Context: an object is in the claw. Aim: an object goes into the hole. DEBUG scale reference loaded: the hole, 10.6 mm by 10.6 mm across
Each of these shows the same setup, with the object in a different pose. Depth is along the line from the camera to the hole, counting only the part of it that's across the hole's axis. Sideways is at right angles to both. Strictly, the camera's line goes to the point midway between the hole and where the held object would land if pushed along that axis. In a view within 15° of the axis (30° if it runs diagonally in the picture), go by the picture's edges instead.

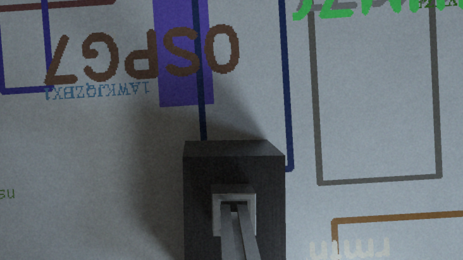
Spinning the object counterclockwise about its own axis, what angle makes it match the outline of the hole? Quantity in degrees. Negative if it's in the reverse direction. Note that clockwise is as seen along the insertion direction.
0
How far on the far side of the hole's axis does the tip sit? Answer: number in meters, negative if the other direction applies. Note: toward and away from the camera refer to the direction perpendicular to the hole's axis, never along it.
-0.0022
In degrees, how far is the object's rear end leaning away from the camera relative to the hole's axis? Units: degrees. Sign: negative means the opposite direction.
-1
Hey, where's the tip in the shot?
(233, 217)

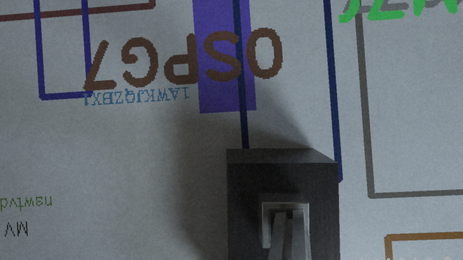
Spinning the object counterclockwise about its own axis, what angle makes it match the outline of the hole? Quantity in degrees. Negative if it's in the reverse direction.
-12
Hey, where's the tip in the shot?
(292, 224)

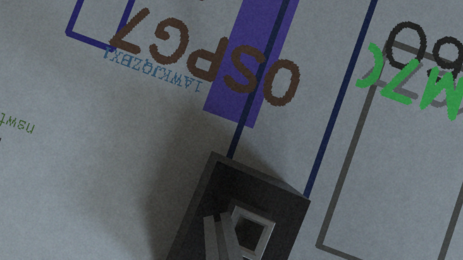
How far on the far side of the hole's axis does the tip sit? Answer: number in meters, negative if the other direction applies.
-0.0087
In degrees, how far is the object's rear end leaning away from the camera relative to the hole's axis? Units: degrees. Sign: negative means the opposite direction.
2
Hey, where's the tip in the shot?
(219, 227)

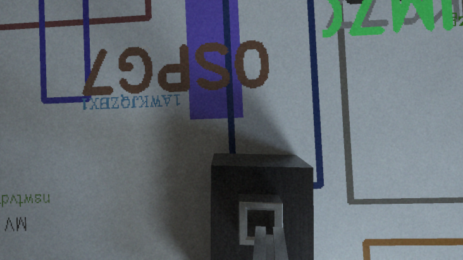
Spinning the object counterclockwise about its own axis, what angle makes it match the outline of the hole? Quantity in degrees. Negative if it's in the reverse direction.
-1
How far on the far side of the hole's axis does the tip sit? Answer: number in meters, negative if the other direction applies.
0.0030
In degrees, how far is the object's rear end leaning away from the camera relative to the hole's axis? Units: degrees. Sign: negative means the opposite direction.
-3
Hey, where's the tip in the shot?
(269, 240)

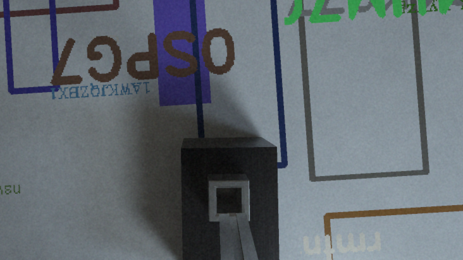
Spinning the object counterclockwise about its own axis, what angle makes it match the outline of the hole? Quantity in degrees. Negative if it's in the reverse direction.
-3
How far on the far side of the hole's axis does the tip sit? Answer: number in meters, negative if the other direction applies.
0.0044
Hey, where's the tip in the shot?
(233, 226)
